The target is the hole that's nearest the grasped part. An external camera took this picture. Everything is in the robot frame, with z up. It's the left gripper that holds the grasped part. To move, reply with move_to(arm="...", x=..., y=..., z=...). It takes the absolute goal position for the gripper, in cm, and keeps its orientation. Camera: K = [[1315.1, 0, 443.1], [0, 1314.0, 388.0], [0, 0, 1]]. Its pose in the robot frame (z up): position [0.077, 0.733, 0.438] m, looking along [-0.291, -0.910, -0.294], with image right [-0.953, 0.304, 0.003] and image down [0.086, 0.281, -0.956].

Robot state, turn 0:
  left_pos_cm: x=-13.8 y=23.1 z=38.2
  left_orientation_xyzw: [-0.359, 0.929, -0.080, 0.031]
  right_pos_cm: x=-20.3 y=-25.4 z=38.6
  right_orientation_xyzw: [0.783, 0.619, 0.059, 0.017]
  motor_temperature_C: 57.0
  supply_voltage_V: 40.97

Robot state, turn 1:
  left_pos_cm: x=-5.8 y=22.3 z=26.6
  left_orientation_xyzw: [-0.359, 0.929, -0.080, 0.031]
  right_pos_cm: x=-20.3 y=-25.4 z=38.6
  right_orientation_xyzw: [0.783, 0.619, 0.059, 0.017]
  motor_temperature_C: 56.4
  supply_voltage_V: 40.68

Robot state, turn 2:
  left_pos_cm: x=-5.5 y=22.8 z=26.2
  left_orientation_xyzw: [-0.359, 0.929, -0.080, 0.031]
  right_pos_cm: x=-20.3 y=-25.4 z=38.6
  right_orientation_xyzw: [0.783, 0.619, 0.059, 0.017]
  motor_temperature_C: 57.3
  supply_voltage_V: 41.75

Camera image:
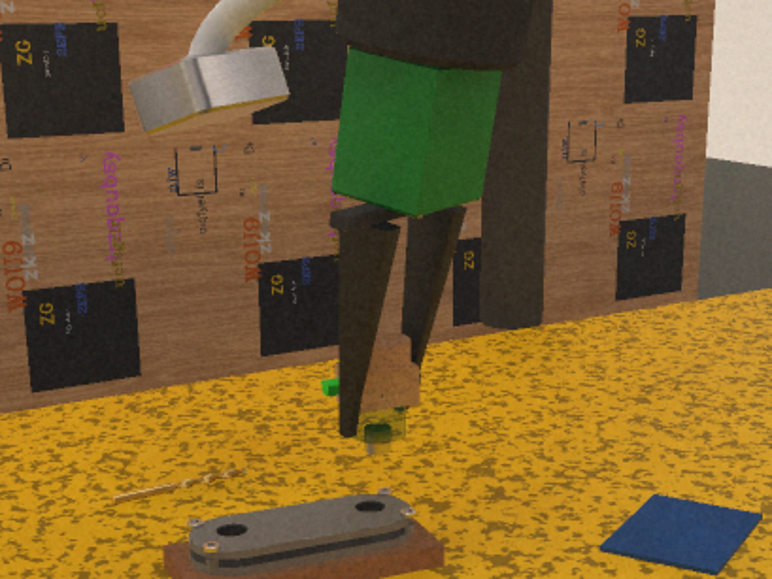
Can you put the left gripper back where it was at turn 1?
move_to(arm="left", x=-5.8, y=22.3, z=26.6)

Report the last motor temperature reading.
57.3 C

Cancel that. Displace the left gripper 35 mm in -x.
move_to(arm="left", x=-9.0, y=22.8, z=26.2)
